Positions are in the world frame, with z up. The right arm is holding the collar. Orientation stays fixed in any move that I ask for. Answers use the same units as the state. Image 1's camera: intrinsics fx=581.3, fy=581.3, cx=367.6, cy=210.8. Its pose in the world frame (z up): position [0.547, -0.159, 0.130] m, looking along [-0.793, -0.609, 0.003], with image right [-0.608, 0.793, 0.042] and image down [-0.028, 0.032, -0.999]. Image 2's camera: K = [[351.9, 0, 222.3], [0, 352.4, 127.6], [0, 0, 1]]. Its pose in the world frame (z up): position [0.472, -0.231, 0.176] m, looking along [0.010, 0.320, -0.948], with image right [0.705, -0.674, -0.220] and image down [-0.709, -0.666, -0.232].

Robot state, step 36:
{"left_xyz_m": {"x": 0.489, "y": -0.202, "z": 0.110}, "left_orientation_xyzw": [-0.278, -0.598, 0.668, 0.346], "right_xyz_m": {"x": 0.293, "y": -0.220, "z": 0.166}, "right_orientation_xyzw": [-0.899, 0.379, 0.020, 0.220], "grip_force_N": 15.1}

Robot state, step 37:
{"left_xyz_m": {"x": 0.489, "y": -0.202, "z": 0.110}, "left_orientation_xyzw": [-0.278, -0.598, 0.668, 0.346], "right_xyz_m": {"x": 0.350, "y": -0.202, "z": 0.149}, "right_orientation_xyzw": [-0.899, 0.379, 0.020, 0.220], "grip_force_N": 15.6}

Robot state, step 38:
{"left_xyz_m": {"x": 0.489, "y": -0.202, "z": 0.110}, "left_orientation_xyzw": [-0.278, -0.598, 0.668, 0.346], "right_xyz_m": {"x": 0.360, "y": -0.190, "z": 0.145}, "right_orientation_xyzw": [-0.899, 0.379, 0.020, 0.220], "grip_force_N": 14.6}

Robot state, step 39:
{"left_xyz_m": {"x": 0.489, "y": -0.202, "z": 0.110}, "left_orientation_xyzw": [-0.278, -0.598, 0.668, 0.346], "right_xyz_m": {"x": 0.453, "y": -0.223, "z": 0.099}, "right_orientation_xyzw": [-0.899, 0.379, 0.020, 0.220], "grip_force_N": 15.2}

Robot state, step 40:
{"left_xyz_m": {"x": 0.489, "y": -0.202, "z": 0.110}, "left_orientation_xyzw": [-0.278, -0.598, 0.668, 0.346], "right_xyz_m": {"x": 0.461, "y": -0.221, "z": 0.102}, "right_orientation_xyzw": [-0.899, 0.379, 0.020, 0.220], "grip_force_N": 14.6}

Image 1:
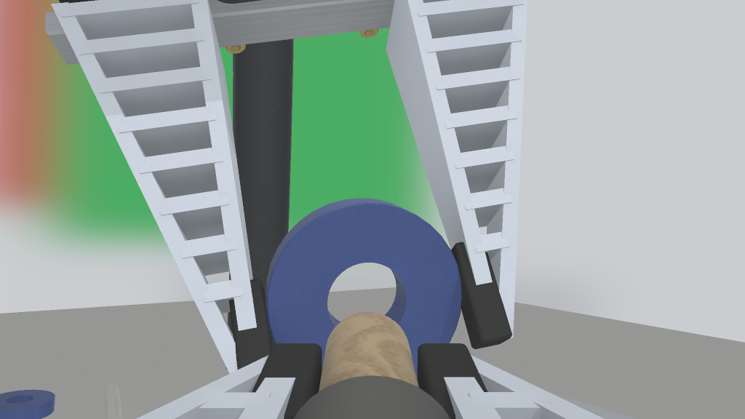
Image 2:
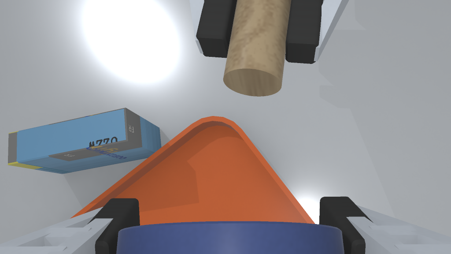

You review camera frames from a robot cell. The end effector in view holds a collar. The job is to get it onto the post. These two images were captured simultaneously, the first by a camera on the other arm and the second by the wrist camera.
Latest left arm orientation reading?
[-0.278, -0.598, 0.668, 0.346]
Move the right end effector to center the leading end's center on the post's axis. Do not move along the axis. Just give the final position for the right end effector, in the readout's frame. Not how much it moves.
{"x": 0.461, "y": -0.221, "z": 0.103}
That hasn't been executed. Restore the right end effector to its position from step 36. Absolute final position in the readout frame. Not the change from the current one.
{"x": 0.293, "y": -0.220, "z": 0.166}
